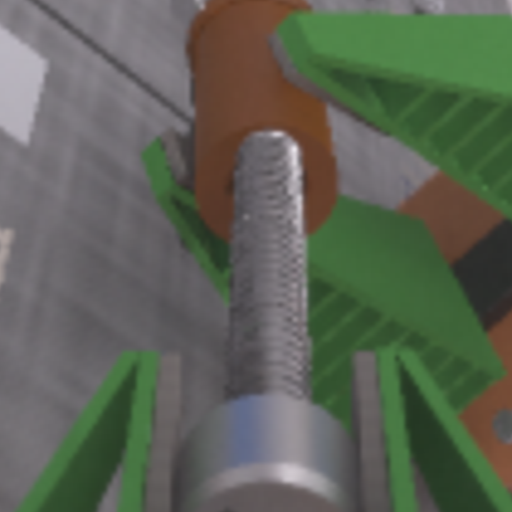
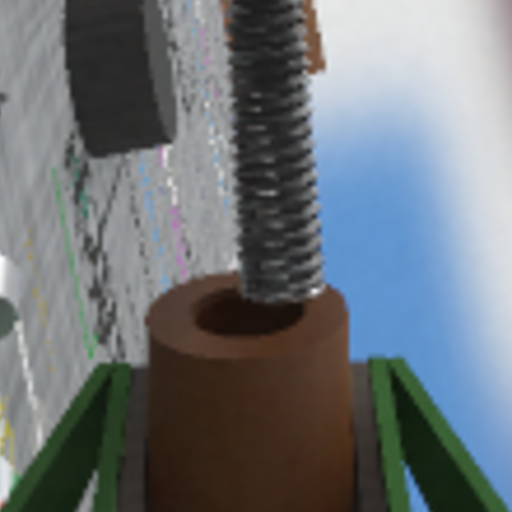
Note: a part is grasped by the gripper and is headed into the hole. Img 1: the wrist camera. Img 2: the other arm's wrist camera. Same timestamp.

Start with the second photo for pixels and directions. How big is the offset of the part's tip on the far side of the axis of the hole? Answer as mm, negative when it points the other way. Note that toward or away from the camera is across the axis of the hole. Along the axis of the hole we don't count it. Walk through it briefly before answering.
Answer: The second photo: tip at (282, 290), hole at (247, 310)
The first photo: tip at (268, 157), hole at (267, 187)
Let g be the gap along the axis, d the offset away from the second photo's camera, and s the offset to the right in the second photo
s ≈ 3.2 mm
In the second photo it looks 1.5 mm out along the axis: 0.92 g + 0.39 d - 0.01 s = 1.5
In the first photo it looks -3.4 mm out along the axis: 0.6 g - 0.62 d - 0.51 s = -3.4
Solving: g = 0.3 mm, d = 3.2 mm
Final answer: 3.2
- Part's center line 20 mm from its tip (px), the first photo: (268, 275)
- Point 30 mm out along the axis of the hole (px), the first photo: (283, 387)
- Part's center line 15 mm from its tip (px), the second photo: (271, 117)
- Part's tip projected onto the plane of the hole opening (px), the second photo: (282, 293)
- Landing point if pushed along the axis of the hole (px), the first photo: (268, 155)
